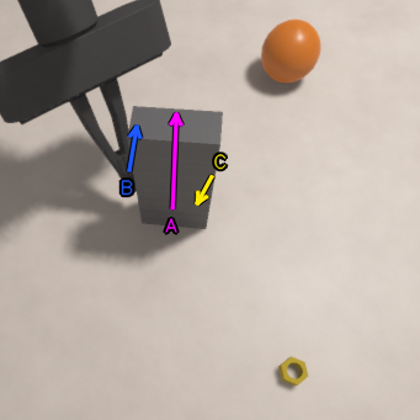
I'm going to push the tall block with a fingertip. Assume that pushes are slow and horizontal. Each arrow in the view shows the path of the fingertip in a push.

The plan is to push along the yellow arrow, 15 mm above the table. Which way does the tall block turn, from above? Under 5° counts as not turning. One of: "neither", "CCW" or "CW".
CW

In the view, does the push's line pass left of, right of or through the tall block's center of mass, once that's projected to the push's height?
Right of it

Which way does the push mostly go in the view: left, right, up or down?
down

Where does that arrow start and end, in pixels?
From (211, 176) to (197, 203)
